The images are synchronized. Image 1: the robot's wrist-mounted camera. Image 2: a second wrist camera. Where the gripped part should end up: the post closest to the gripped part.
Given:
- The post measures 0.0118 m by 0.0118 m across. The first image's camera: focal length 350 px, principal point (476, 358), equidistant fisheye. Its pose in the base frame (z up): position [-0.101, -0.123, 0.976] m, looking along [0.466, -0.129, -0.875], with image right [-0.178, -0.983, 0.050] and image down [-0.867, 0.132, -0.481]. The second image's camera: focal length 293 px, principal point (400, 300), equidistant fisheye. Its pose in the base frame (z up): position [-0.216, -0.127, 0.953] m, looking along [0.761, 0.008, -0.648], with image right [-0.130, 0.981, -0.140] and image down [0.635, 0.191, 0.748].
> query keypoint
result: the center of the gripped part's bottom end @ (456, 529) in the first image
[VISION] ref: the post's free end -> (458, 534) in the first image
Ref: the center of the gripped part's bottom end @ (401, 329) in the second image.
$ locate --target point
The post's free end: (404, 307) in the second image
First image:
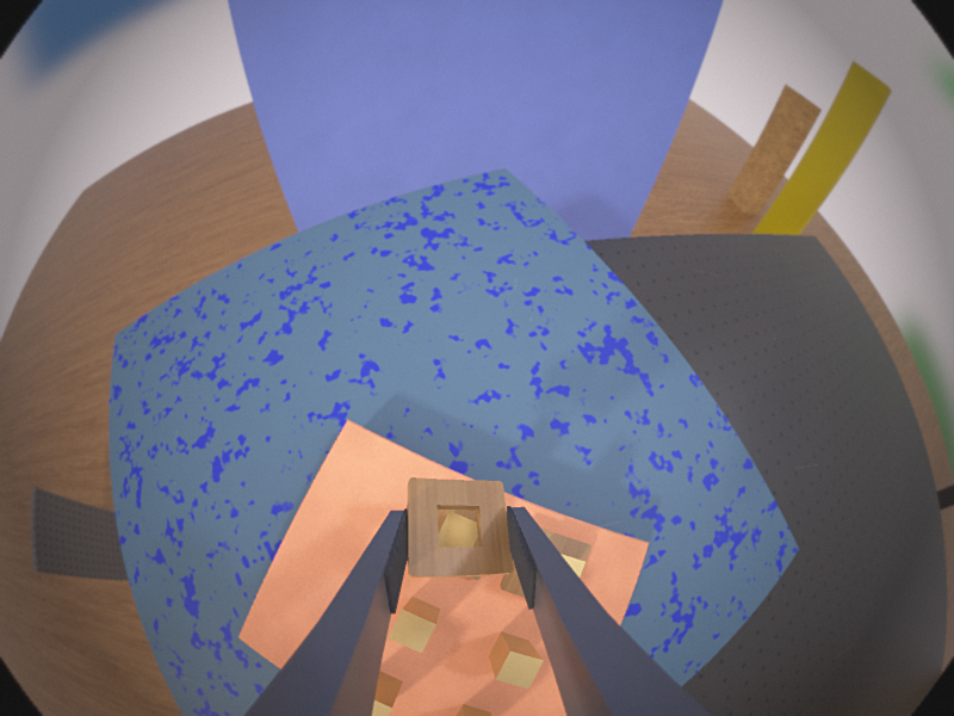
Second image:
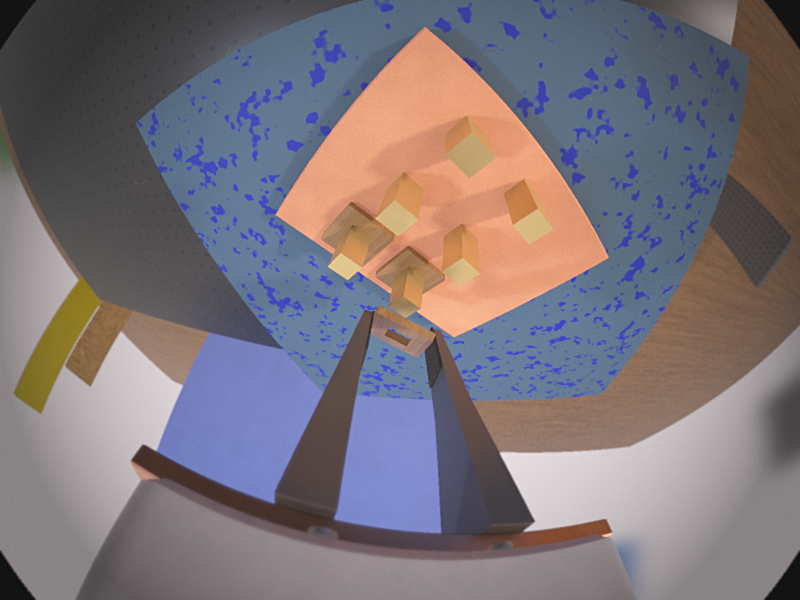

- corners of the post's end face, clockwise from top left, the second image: (388, 306), (403, 296), (420, 308), (405, 317)

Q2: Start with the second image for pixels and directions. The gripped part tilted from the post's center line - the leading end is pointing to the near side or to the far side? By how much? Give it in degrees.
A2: near side, 11°

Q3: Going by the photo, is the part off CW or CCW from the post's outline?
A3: It's off 26° CCW.
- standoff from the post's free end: 13 mm
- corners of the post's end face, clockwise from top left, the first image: (449, 510), (483, 524), (468, 557), (434, 542)
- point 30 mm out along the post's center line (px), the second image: (395, 359)
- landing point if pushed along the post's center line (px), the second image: (404, 309)

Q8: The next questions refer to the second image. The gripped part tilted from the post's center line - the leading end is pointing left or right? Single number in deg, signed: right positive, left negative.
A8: +15

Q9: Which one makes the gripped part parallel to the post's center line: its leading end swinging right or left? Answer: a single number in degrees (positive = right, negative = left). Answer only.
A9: -15

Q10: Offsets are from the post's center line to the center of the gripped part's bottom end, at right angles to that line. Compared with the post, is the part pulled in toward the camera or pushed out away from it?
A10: Pushed out

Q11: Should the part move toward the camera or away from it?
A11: toward
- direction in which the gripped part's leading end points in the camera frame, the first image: [-0.27, 0.66, 0.70]
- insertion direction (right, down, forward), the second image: [0.14, -0.75, 0.65]
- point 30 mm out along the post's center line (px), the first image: (458, 534)
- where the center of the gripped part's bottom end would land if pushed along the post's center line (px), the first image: (456, 529)

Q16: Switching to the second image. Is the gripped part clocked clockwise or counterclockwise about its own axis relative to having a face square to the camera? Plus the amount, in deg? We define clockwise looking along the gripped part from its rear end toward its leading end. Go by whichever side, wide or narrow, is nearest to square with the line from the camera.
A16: clockwise, 2°
